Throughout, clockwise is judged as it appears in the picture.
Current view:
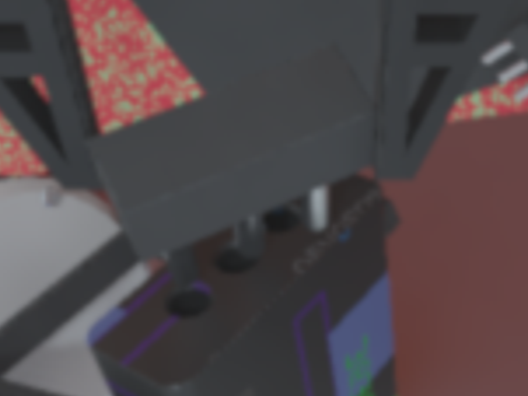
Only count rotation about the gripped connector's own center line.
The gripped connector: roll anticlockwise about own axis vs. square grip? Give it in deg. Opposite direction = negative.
24
